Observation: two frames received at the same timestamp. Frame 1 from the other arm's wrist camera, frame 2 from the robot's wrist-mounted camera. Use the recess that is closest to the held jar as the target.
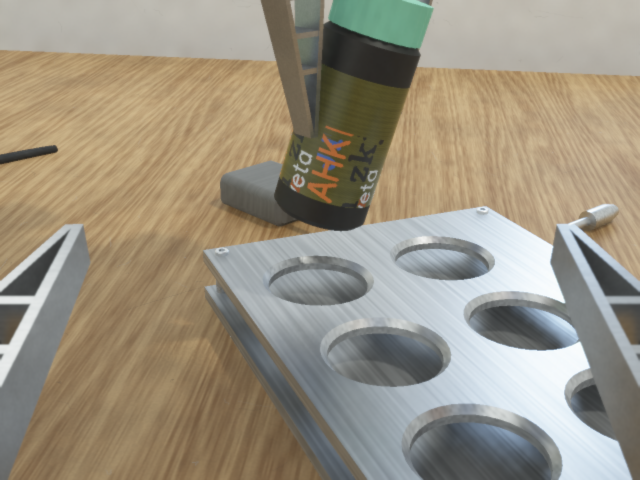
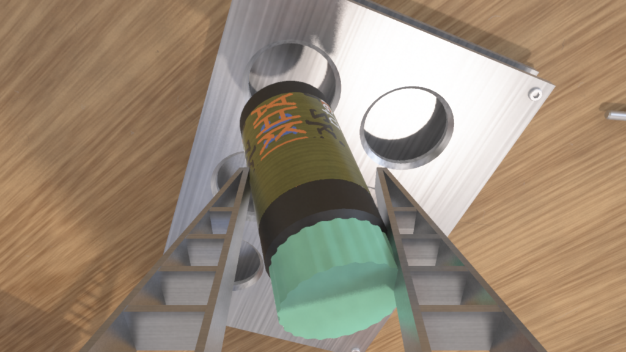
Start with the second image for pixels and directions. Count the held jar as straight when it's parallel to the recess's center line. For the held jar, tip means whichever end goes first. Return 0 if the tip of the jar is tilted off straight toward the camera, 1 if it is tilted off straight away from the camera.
0
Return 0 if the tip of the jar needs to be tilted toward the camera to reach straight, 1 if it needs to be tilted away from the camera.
1
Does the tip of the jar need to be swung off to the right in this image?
Yes.
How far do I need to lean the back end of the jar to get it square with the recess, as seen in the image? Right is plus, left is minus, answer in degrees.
-14°
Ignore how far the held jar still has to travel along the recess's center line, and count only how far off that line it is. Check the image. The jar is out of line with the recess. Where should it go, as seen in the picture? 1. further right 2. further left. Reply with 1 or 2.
1
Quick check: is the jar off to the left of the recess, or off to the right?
It's off to the left.
